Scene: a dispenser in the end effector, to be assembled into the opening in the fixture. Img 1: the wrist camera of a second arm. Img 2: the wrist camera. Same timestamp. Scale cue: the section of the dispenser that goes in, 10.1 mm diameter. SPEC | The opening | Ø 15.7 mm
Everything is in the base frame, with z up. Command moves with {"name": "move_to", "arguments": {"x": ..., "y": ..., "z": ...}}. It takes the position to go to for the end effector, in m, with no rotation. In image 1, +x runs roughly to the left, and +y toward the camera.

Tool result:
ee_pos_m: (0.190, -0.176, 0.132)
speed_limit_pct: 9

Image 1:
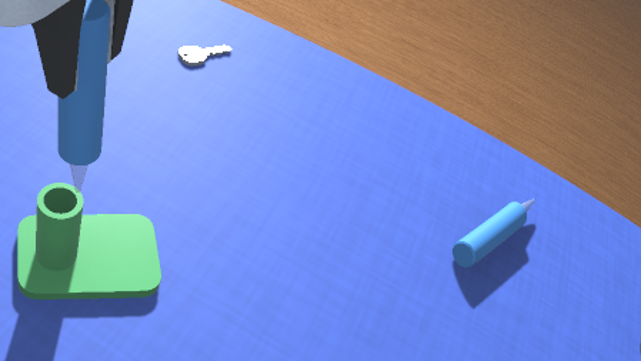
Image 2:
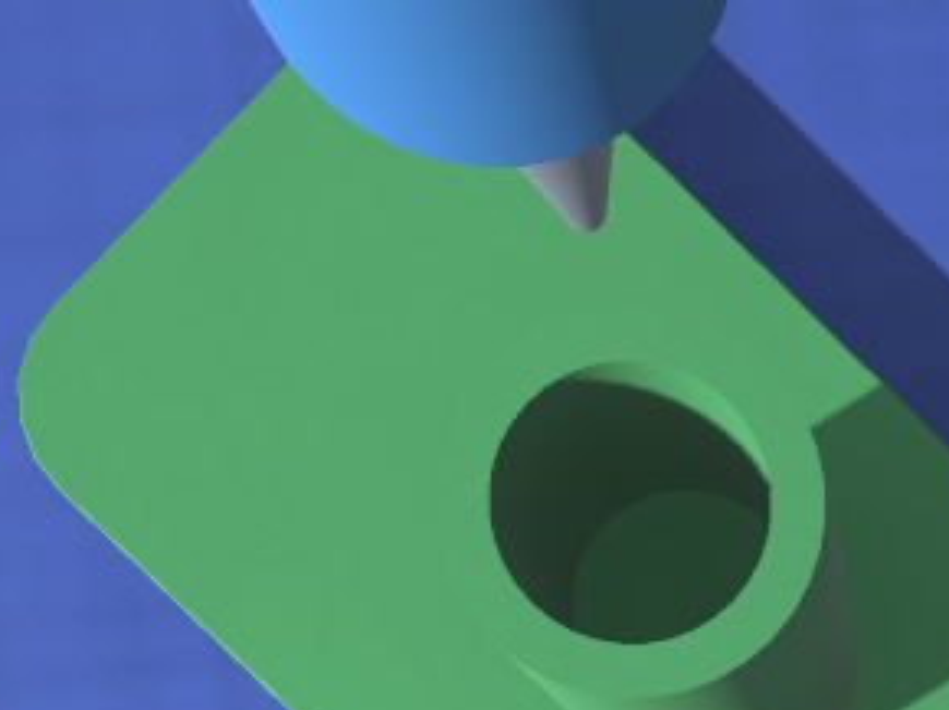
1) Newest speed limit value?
9%
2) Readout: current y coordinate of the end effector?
-0.176
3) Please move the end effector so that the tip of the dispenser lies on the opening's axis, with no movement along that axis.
{"name": "move_to", "arguments": {"x": 0.197, "y": -0.183, "z": 0.132}}
